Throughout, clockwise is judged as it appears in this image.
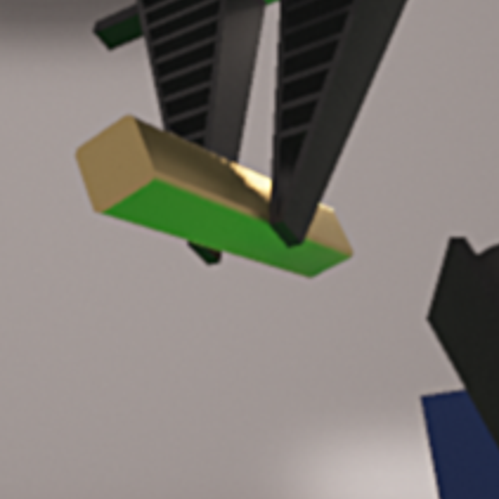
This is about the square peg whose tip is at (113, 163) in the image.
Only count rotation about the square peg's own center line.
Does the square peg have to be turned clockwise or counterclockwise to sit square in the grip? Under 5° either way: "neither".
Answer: Clockwise
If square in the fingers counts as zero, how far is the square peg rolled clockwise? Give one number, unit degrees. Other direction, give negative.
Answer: -16
